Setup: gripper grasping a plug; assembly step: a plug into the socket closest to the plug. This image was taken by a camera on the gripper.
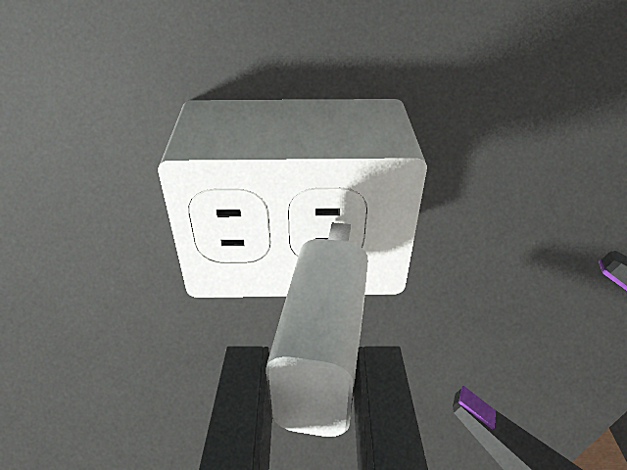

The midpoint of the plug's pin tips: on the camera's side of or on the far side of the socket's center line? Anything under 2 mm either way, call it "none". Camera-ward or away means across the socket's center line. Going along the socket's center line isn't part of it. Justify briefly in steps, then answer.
Tip at [340, 239], socket at [327, 227]
Gap along the axis ≈ 1.9 mm
Pushed straight in, it lands at [340, 235]
Its miss has a component of 9.5 px away from the camera
Scale that way ≈ 2.27 px/mm
Offset = 9.5 / 2.27 = 4.2 mm
=> far side
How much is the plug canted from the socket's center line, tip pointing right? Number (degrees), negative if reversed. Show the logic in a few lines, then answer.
Tip at [340, 239]
50 mm back along its center line: [316, 361]
If it were straight, that would be at [354, 365]
The difference has a component of 37.5 px left
At about 3.88 px/mm, that's 37.5 / 3.88 = 9.7 mm
Its back end leans asin(9.7 / 50) = 11° that way, so its tip points right
=> 11
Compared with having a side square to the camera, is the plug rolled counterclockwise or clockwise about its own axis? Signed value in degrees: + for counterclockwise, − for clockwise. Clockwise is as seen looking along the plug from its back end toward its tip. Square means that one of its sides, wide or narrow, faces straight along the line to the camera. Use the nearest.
6
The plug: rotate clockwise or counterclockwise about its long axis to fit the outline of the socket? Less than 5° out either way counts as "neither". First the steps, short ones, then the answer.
Across its tip, its midline runs from [331, 238] to [350, 240]
Matched to the socket, that would run from [331, 238] to [350, 240]
So it's rolled about 0°
=> neither
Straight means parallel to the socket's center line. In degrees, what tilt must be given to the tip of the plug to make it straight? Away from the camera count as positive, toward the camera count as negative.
-2°
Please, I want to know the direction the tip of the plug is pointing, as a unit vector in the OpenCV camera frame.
[0.17, -0.63, 0.76]
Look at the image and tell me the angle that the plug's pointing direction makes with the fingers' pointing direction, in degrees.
11
